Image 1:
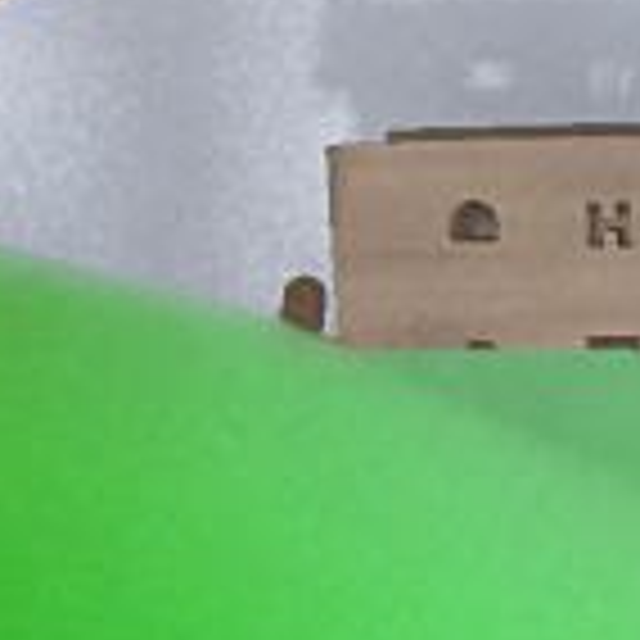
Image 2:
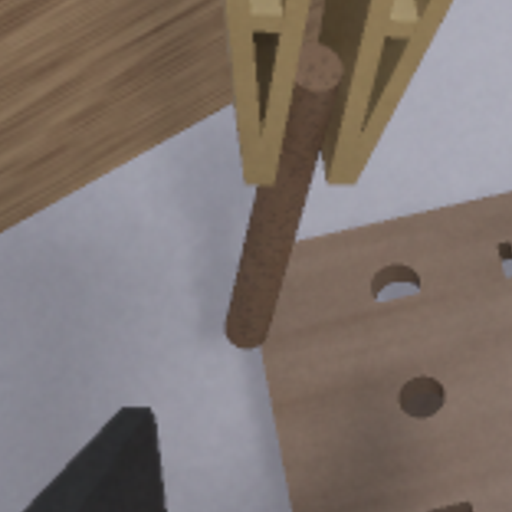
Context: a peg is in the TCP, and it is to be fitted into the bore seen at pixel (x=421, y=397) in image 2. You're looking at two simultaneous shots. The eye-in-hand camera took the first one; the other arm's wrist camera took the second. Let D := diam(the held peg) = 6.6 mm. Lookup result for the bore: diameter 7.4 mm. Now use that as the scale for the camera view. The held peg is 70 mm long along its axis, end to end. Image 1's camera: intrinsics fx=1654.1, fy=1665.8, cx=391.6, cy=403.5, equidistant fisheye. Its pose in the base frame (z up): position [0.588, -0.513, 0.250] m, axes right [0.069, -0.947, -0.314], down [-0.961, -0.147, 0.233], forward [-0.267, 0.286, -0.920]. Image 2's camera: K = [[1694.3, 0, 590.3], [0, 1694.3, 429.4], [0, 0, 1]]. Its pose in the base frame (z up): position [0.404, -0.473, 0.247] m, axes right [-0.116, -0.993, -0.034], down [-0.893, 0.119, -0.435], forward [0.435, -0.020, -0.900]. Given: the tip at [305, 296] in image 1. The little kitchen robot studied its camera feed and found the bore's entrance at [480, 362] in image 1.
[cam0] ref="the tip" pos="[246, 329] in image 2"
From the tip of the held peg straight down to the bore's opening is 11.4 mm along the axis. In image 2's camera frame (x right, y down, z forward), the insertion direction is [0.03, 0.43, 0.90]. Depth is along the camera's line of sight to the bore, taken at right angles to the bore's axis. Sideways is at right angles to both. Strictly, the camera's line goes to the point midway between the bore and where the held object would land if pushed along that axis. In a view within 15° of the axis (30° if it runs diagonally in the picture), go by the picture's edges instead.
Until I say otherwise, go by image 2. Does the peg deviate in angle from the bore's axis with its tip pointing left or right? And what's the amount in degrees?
17 degrees left
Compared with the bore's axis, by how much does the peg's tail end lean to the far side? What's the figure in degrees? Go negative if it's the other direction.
-9
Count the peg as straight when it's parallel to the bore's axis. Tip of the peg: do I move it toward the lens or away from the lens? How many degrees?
Toward the lens, 9°
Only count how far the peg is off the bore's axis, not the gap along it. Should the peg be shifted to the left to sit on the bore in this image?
No
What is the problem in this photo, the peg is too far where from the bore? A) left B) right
A
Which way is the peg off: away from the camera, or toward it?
away
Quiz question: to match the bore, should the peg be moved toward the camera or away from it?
Toward it
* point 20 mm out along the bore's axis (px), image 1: [443, 392]
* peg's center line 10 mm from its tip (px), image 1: [302, 315]
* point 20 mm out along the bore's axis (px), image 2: [405, 335]
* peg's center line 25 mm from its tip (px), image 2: [266, 251]
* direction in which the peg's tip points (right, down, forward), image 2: [-0.29, 0.39, 0.88]
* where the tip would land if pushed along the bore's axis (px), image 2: [261, 365]
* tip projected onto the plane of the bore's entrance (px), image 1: [331, 283]
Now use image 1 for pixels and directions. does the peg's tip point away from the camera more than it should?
yes
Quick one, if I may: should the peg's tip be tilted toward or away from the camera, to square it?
Toward
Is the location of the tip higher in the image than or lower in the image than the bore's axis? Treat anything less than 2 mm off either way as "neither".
higher
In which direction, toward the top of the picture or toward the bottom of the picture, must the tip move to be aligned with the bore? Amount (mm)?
22.4 mm down
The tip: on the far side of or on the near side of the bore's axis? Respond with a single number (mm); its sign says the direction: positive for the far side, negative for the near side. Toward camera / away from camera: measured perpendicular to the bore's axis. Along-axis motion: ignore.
+14.2
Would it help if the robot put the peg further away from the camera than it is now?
No
